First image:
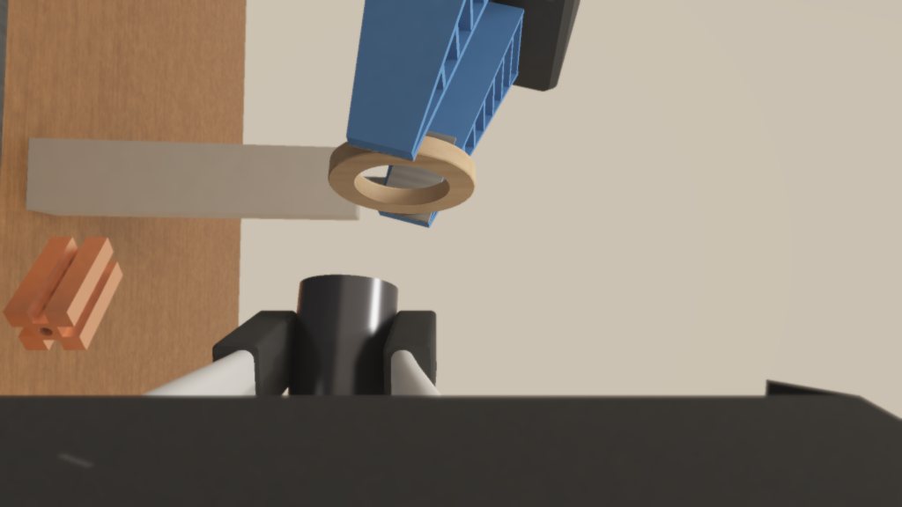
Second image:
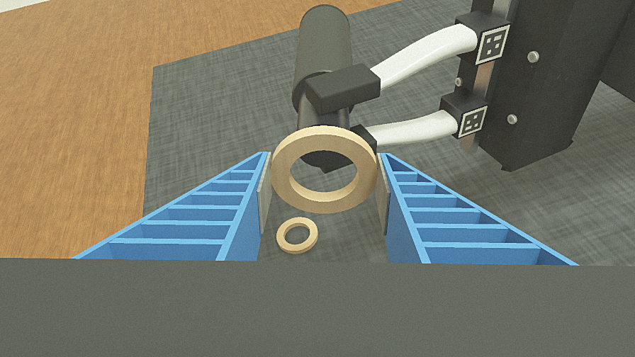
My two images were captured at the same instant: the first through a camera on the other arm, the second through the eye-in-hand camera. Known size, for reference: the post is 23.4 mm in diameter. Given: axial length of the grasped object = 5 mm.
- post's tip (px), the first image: (349, 288)
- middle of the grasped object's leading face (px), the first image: (402, 186)
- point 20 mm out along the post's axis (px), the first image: (355, 210)
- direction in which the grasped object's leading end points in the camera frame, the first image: [-0.02, 0.95, -0.31]
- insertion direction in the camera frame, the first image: [-0.02, 0.95, -0.31]
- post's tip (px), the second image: (323, 146)
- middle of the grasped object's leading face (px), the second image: (323, 168)
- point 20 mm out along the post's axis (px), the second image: (322, 179)
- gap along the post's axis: 26.4 mm
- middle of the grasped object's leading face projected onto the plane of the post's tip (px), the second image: (324, 124)
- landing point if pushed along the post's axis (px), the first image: (396, 288)

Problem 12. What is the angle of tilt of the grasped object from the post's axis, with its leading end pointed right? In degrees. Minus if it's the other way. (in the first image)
0.0

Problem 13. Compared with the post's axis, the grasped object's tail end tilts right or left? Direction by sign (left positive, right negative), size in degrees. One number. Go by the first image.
0.0

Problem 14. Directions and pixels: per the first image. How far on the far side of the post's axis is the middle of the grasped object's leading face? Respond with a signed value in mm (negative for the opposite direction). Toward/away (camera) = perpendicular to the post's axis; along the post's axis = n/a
-2.5

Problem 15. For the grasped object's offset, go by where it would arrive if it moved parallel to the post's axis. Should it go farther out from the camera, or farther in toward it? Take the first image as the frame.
Farther out from the camera, 2.5 mm.

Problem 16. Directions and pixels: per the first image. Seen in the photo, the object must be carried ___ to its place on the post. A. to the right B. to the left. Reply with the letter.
B

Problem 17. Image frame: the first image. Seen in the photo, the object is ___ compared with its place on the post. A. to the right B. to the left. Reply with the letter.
A

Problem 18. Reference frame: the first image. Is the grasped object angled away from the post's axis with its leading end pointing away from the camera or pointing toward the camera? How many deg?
0.0°

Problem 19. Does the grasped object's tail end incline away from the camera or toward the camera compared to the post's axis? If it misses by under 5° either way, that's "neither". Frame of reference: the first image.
neither
